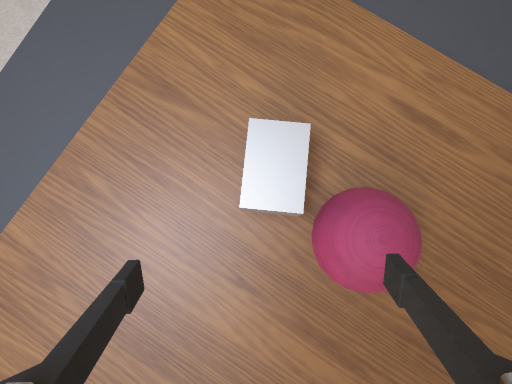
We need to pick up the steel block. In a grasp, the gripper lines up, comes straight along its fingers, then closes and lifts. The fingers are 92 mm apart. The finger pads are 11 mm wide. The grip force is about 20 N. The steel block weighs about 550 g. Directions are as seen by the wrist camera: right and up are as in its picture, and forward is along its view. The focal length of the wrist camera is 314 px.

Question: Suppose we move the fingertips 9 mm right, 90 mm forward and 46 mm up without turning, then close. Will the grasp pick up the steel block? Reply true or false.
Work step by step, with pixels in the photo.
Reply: Open fingertips: (204, 171) and (342, 167)
Their height above the table: 19 mm
Way in: clear.
The fingers overlap it by 15 mm from their tips.
Width at the pads: 41 mm
Once gripped, the pads press on it about 5° from head-on.
Weight: about 550 g
Center of mass: (274, 169)
The pads can hold that.
Answer: true

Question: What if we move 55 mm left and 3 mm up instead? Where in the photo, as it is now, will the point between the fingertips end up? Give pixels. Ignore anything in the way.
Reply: (117, 264)

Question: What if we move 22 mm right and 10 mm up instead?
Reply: (320, 245)
